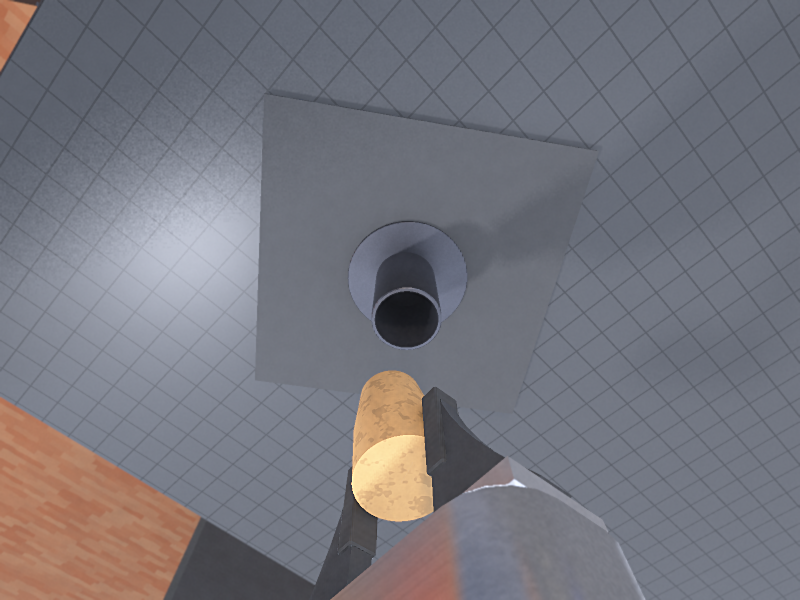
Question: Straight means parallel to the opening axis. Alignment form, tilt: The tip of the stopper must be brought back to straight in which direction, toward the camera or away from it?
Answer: The tip must be brought back 6° toward the camera.
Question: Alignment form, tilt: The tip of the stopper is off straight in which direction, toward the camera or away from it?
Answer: The tip is off straight by 6° away from the camera.
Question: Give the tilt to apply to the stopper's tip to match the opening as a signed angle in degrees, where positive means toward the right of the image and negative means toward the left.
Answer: +6°
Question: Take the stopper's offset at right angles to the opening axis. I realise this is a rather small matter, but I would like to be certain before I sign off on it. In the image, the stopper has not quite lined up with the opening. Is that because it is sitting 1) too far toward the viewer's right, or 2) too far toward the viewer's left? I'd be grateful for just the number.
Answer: 2
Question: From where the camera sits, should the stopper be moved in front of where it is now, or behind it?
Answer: in front
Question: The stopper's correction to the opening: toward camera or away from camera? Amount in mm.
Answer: Toward camera, 8.2 mm.
